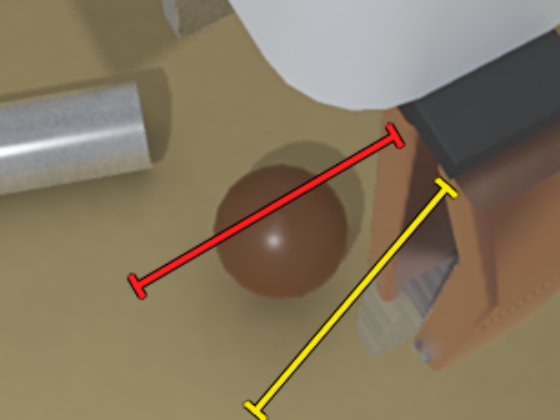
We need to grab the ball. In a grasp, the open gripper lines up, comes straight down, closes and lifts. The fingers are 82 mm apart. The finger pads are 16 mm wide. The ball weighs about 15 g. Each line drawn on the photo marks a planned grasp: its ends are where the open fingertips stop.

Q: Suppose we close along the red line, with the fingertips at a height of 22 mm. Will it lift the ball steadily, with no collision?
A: Yes
